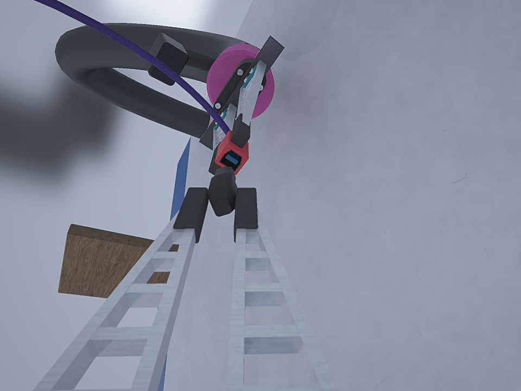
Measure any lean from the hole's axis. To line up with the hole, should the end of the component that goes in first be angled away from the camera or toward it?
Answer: toward

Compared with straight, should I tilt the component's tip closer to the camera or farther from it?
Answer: Closer to the camera.

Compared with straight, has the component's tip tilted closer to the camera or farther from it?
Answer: Farther from the camera.

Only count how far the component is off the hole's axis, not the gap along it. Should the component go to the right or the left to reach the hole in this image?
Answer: The right

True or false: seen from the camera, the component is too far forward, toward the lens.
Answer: False

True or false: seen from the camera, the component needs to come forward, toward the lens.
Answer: True

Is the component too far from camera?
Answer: Yes

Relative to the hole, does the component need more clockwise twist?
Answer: No.

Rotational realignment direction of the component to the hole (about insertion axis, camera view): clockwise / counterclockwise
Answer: counterclockwise
